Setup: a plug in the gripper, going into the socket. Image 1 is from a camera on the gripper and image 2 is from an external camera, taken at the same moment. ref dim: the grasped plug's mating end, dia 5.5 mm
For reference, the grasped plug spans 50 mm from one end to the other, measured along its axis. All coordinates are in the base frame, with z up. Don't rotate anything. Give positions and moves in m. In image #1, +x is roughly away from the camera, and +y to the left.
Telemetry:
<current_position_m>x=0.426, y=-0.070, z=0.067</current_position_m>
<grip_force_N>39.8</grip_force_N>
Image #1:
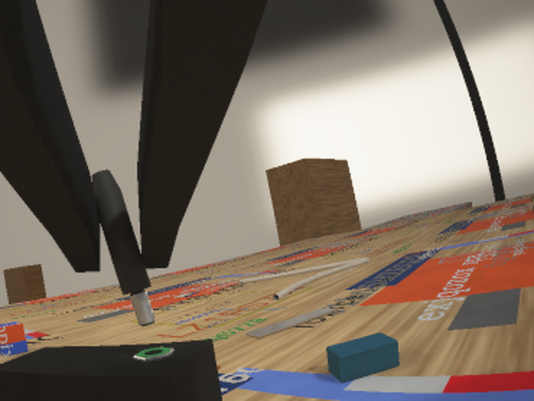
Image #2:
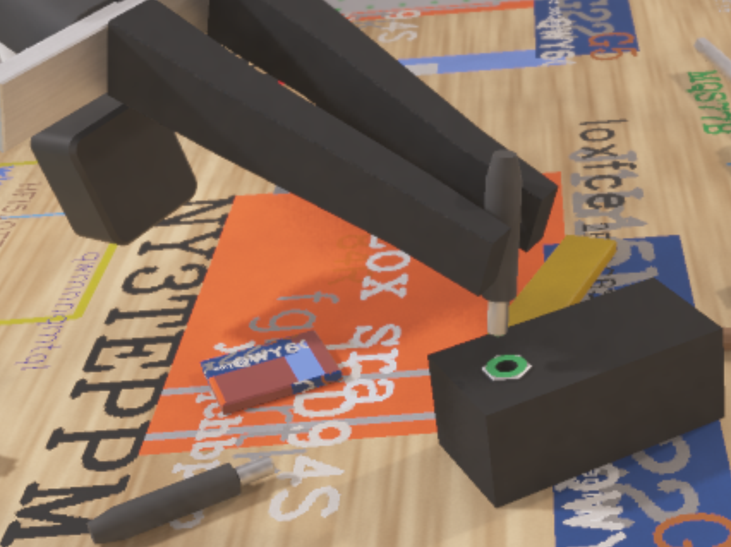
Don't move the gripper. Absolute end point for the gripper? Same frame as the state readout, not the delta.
x=0.426, y=-0.070, z=0.067

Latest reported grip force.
39.8 N
